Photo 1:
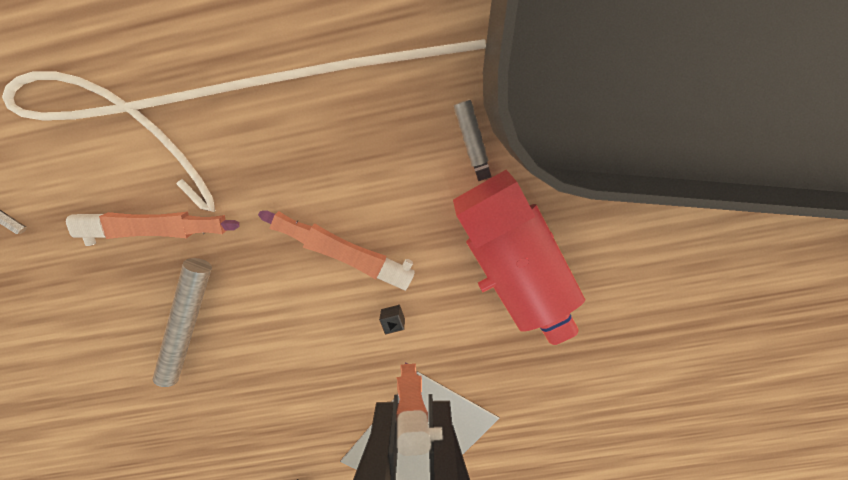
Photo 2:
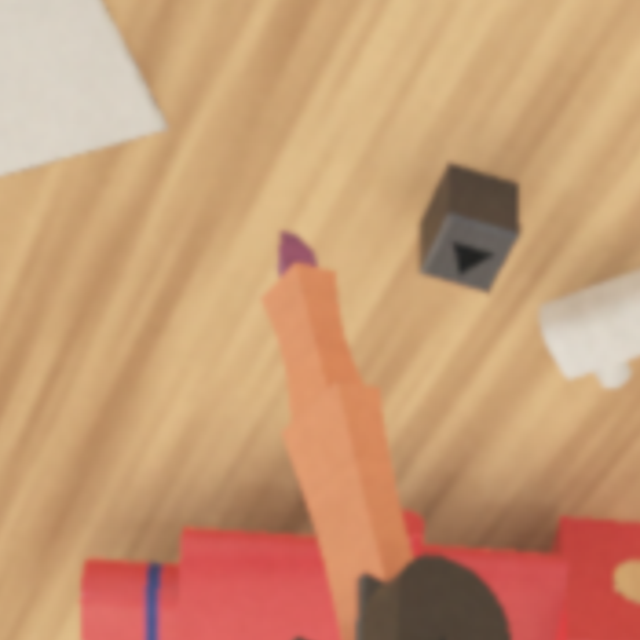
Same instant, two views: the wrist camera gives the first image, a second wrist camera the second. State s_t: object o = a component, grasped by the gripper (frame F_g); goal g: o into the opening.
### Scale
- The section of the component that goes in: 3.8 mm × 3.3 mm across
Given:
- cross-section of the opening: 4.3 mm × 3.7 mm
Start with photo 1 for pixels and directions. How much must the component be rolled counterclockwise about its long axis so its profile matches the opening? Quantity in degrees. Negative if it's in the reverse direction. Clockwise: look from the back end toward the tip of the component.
+15
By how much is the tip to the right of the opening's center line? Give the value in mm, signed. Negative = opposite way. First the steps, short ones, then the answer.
Tip at (408, 365), opening at (391, 325)
Gap along the axis ≈ 2.6 mm
Pushed straight in, it lands at (408, 360)
Its miss has a component of 20.0 px right
Scale that way ≈ 2.64 px/mm
Offset = 20.0 / 2.64 = 7.6 mm
=> +7.6
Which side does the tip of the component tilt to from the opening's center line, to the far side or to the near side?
Far side
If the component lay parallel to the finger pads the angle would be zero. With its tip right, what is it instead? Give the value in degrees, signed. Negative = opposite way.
-5
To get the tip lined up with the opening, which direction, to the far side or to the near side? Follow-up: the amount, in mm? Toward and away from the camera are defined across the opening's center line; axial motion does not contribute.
Near side, 15.3 mm
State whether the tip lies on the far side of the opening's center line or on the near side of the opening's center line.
Far side
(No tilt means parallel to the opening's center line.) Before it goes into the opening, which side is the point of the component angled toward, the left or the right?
It's angled toward the left.
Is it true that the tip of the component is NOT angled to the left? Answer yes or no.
no
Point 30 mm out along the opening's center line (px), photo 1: (383, 381)
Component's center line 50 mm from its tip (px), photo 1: (412, 427)
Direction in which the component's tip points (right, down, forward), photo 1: [-0.06, -0.02, 1.00]
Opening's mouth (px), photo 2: (469, 257)
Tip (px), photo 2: (285, 234)
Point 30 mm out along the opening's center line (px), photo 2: (473, 502)
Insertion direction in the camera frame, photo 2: [0.02, -0.74, 0.67]
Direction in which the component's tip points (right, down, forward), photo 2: [-0.23, -0.87, 0.43]
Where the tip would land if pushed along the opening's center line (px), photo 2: (286, 215)
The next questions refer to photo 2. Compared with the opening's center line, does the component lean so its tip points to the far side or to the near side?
Near side
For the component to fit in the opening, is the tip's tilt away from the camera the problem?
No
